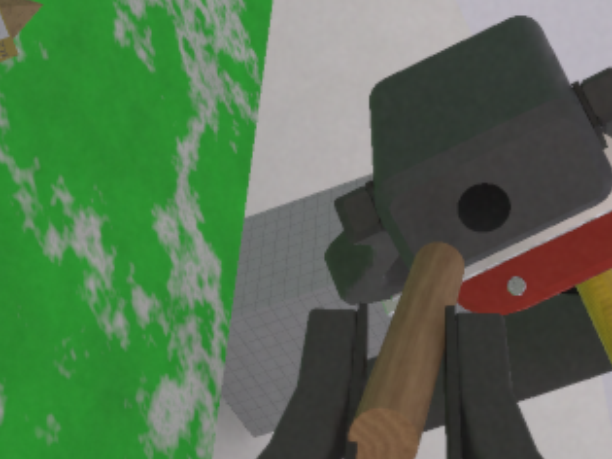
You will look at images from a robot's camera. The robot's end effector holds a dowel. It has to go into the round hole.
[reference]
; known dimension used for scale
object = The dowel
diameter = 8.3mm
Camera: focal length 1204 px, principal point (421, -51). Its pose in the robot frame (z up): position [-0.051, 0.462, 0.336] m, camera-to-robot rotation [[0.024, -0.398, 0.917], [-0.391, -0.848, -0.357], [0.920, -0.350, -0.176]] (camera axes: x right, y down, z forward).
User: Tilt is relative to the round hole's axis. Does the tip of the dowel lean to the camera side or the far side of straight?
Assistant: It leans to the far side, by 9°.
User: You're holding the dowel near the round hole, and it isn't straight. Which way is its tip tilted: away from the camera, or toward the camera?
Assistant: away
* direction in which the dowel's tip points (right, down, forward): [0.13, -0.12, 0.98]
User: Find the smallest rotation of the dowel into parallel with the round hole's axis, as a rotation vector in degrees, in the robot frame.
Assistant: [2, 7, 11]
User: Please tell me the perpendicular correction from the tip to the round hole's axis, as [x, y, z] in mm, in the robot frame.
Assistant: [1.8, 3.1, 9.9]
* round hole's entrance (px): (484, 207)
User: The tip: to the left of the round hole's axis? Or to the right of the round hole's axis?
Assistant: left
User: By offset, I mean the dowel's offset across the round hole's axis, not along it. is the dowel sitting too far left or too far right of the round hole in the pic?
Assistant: too far left
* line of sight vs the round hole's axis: 27°
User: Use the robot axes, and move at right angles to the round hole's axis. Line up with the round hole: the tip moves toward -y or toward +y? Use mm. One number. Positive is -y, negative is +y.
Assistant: -3.1
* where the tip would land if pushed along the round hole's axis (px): (436, 247)
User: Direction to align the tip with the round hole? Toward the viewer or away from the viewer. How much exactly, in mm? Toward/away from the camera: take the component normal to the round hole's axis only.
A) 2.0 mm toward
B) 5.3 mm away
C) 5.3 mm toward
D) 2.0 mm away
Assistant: C
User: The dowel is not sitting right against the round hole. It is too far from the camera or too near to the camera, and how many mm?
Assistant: Too far from the camera, by 5.3 mm.
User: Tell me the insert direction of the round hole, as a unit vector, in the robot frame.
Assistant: [0.98, -0.11, -0.14]
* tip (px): (439, 266)
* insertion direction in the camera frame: [-0.06, -0.25, 0.97]
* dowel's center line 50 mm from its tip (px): (389, 423)
